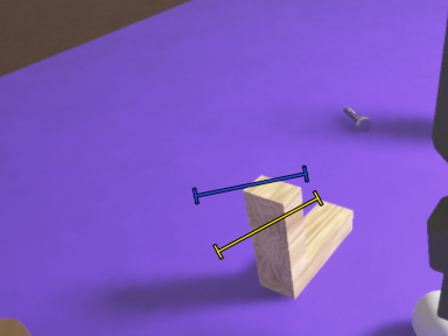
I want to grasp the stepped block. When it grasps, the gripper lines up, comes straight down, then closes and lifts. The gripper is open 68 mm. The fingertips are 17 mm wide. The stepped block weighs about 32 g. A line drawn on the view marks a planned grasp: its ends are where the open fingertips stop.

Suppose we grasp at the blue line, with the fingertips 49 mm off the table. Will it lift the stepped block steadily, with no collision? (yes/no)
no
